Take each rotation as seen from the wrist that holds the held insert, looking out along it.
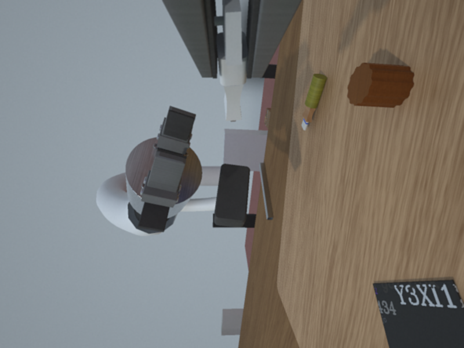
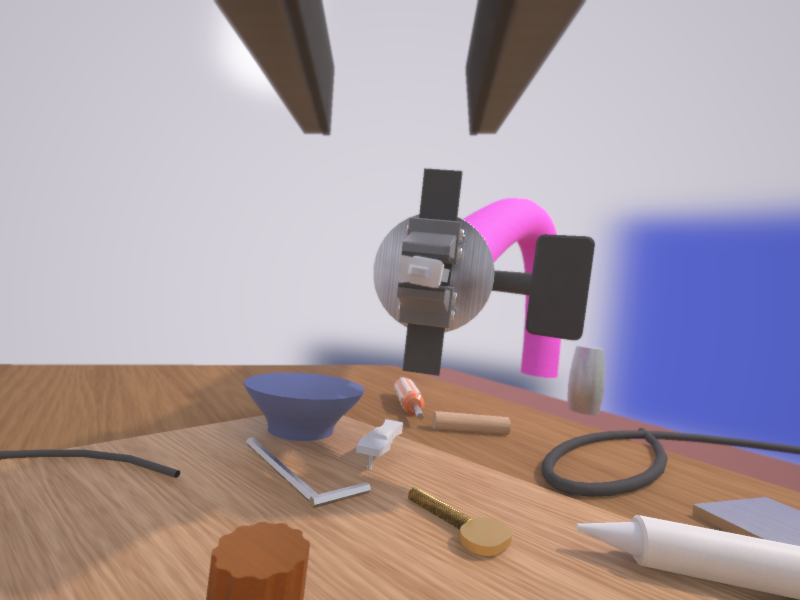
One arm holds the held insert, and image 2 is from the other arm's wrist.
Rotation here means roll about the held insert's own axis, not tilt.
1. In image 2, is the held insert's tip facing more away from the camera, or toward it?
toward
